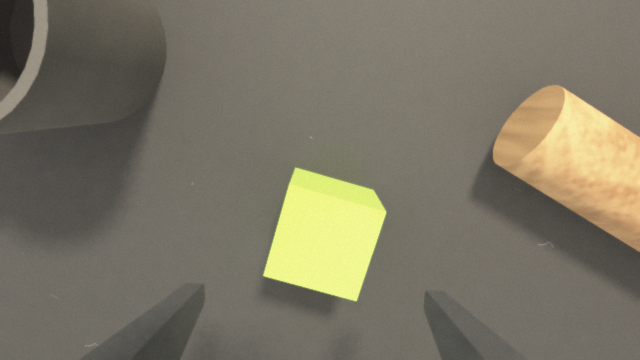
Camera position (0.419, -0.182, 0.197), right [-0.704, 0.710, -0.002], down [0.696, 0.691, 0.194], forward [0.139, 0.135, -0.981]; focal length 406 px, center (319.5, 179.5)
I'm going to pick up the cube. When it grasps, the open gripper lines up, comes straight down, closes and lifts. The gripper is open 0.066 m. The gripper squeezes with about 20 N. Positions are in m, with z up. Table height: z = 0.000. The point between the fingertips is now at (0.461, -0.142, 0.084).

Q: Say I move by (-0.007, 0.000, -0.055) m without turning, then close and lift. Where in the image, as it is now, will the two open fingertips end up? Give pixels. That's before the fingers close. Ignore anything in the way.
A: (250, 223) and (403, 227)

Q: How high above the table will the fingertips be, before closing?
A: 0.029 m

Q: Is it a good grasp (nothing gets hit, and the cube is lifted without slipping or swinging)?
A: Yes

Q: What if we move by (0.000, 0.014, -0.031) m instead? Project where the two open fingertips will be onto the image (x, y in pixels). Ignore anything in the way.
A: (254, 277) and (427, 282)

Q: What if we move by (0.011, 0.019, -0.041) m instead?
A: (250, 293) and (411, 298)

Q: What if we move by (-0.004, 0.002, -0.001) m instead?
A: (218, 288) and (437, 294)

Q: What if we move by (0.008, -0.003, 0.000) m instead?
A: (179, 302) and (397, 308)

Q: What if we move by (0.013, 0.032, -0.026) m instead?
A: (264, 339) and (438, 344)

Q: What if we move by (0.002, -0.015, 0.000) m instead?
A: (160, 264) and (383, 270)
